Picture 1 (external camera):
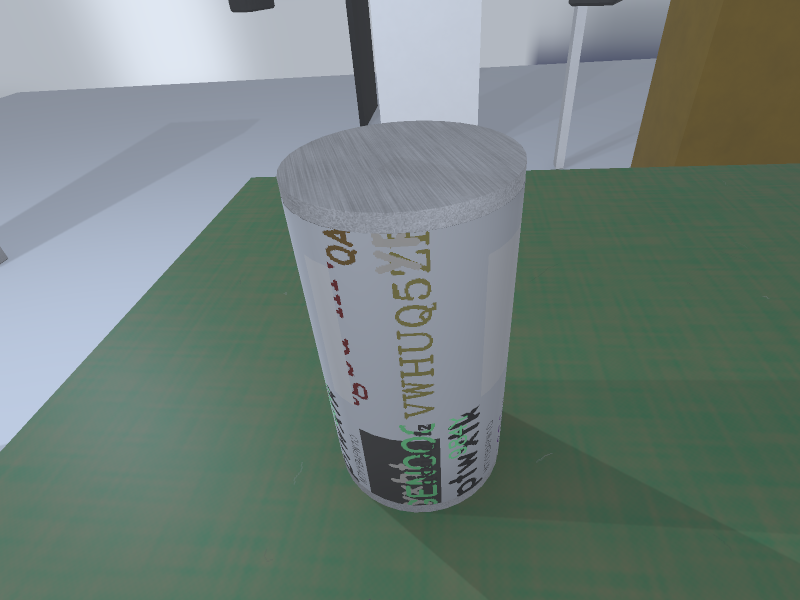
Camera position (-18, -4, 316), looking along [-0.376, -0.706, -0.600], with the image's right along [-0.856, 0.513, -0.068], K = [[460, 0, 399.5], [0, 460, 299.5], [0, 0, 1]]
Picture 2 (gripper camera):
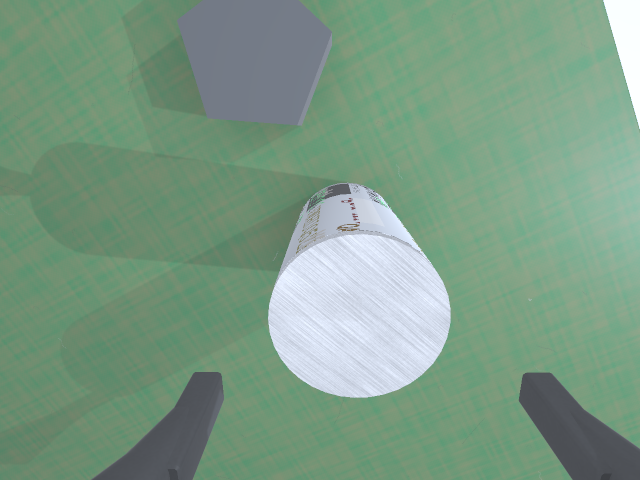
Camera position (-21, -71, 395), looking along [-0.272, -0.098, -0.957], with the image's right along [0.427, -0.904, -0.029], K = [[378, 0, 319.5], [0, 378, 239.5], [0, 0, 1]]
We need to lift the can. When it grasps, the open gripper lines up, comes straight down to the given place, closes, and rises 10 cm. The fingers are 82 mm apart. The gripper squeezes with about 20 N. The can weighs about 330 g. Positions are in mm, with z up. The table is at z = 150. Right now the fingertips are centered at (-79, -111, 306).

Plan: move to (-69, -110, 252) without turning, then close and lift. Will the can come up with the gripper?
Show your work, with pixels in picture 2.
Open fingertips: (265, 279) and (466, 278)
Their height above the table: 102 mm
Way in: clear.
The fingers overlap it by 20 mm from their tips.
Width at the pads: 65 mm
Once gripped, the pads press on it about 10° from head-on.
Weight: about 330 g
Center of mass: (350, 263), 8 mm horizontally from the middle of where it's gripped
The pads can hold that.
Answer: Yes

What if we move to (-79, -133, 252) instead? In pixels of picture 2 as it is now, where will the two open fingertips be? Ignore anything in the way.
(306, 322) and (503, 322)

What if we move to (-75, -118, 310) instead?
(248, 393) and (559, 394)
